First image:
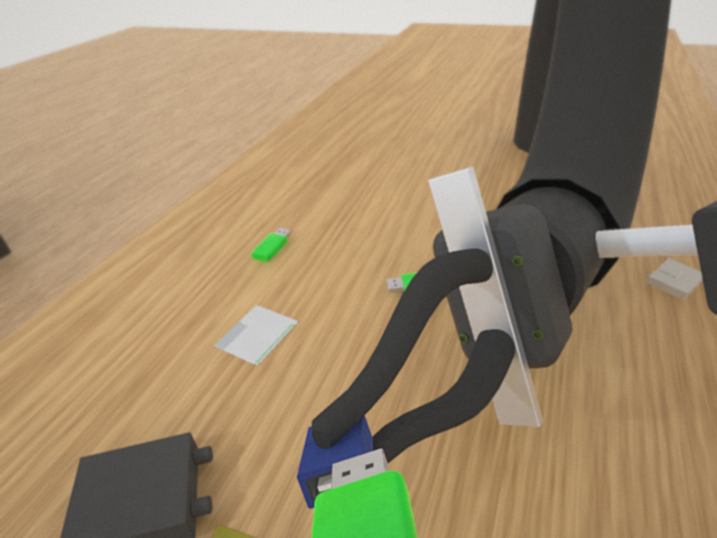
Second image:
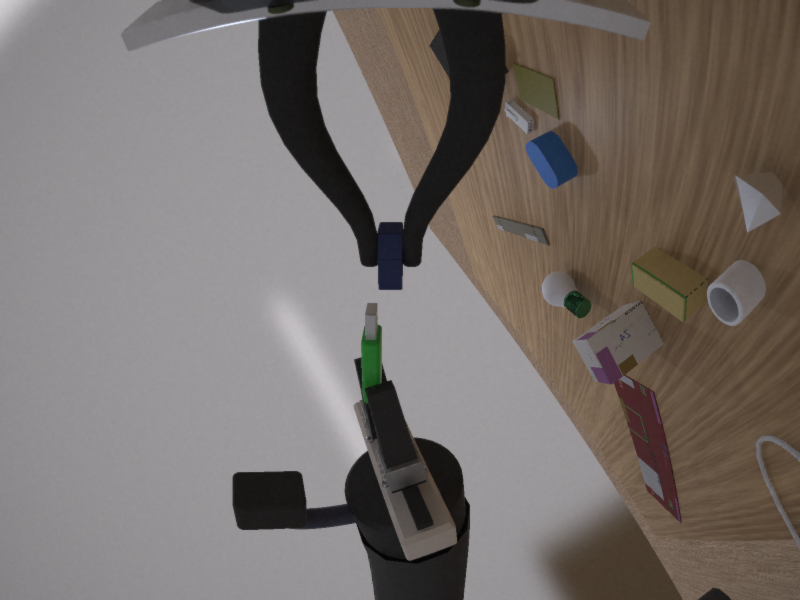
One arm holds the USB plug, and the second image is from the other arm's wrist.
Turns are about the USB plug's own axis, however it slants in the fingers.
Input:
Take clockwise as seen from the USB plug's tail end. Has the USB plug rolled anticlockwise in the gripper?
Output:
Yes
